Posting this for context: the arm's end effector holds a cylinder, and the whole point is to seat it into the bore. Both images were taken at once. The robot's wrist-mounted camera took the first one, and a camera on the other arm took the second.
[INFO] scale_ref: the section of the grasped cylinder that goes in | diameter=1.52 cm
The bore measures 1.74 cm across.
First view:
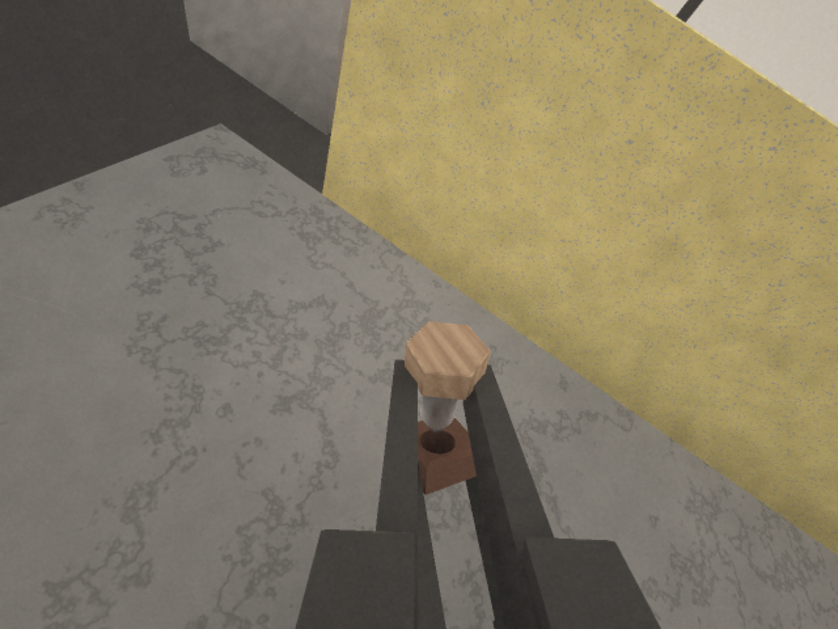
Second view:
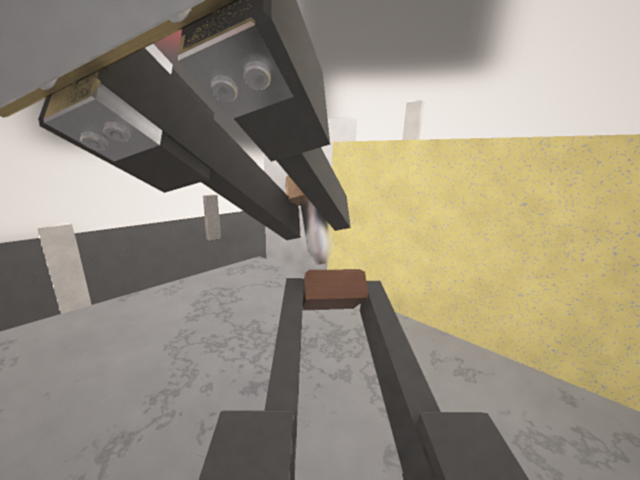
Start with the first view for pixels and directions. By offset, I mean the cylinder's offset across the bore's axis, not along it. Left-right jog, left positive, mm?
-1.7 mm

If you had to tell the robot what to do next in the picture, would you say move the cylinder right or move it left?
I'd say move it right.

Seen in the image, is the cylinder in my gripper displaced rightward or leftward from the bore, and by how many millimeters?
Leftward, 1.7 mm

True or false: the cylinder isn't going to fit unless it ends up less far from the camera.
True

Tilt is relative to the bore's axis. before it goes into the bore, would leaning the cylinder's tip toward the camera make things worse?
no

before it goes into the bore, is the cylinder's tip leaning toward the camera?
no

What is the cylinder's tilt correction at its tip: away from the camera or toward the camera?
The tip needs 20° toward the camera.

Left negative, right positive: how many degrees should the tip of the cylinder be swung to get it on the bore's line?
3°

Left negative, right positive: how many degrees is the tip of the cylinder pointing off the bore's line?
-3°

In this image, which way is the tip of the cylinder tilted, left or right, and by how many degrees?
Left, 3 degrees
